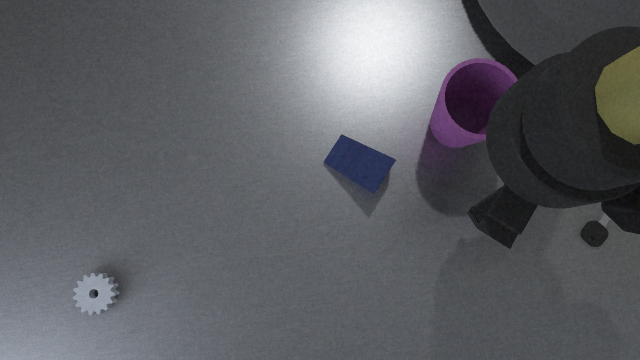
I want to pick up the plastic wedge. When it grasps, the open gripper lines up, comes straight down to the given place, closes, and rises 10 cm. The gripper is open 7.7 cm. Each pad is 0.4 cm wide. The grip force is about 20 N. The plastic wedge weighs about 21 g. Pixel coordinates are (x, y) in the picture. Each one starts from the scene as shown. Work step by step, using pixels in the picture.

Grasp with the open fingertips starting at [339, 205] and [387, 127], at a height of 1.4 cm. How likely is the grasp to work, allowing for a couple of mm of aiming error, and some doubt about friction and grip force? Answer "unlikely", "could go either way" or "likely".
Way in: clear.
The fingers overlap it by 0.6 cm from their tips.
Width at the pads: 2.8 cm
Once gripped, the pads press on it head-on.
Weight: about 21 g
Center of mass: [365, 166], 0.1 cm horizontally from the middle of where it's gripped
The pads can hold that.
Answer: likely

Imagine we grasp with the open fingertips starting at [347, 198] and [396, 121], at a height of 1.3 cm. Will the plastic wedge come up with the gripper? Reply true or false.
Way in: clear.
The fingers overlap it by 0.9 cm from their tips.
Width at the pads: 2.8 cm
Once gripped, the pads press on it head-on.
Weight: about 21 g
Center of mass: [365, 166], 0.2 cm horizontally from the middle of where it's gripped
The pads can hold that.
Answer: true

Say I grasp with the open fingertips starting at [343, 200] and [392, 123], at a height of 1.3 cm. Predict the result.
Way in: clear.
The fingers overlap it by 0.8 cm from their tips.
Width at the pads: 2.7 cm
Once gripped, the pads press on it head-on.
Weight: about 21 g
Center of mass: [365, 166], 0.0 cm horizontally from the middle of where it's gripped
The pads can hold that.
Answer: It's held firmly, and lifts cleanly.
